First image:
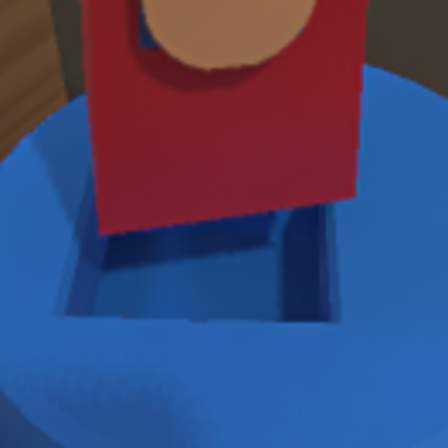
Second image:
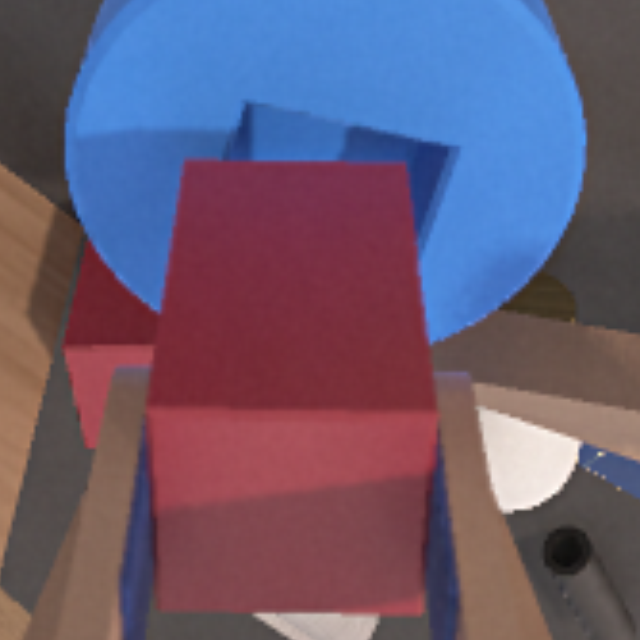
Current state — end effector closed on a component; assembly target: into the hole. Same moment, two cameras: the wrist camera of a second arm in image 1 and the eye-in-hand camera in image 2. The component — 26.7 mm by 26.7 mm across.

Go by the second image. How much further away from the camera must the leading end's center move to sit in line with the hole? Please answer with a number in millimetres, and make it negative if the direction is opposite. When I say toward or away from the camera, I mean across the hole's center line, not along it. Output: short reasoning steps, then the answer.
The second image: leading end at [293, 246], hole at [322, 213]
The first image: leading end at [209, 139], hole at [206, 216]
Let g be the gap along the axis, d the offset away from the second image's camera, and s the offset to the right in the second image
s ≈ -3.7 mm
In the second image it looks 3.9 mm out along the axis: 0.62 g + 0.78 d + 0.01 s = 3.9
In the first image it looks 8.2 mm out along the axis: 0.75 g - 0.12 d - 0.65 s = 8.2
Solving: g = 7.6 mm, d = -1.0 mm
Final answer: 1.0
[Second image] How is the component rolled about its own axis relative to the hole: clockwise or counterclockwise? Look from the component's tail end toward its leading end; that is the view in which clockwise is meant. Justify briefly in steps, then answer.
Across its leading end, its midline runs from [192, 244] to [395, 248]
Matched to the hole, that would run from [194, 225] to [391, 266]
So it's rolled about 13° counterclockwise
Final answer: Counterclockwise
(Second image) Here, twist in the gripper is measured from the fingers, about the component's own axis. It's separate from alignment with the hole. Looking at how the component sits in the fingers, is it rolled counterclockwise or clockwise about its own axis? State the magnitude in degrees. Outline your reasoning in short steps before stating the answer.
Across its leading end, its midline runs from [192, 244] to [395, 248]
Square in the fingers, that would run from [192, 244] to [395, 248]
So it's rolled about 0°
Final answer: 0°
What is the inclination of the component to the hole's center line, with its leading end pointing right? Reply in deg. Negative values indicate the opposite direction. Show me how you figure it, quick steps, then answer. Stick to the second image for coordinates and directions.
Leading end at [293, 246]
30 mm back along its center line: [291, 446]
If it were straight, that would be at [291, 446]
The difference has a component of 0.0 px right
At about 9.85 px/mm, that's 0.0 / 9.85 = 0.0 mm
Its tail end leans asin(0.0 / 30) = 0° that way
Final answer: 0
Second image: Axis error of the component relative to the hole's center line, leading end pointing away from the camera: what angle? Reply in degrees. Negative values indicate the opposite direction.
0
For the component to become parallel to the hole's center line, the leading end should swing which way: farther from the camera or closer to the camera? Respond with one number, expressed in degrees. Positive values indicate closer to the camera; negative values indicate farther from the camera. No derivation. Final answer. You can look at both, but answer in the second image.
0
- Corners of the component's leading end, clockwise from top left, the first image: [90, 87], [290, 64], [347, 200], [106, 234]
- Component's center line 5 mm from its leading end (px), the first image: [209, 103]
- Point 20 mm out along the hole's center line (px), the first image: [206, 66]
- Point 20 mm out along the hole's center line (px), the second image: [324, 326]
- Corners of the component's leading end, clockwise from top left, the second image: [190, 160], [399, 163], [390, 326], [194, 323]
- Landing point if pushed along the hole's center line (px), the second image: [294, 207]
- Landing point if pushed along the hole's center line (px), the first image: [209, 193]
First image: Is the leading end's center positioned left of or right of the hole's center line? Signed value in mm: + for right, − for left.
0.4
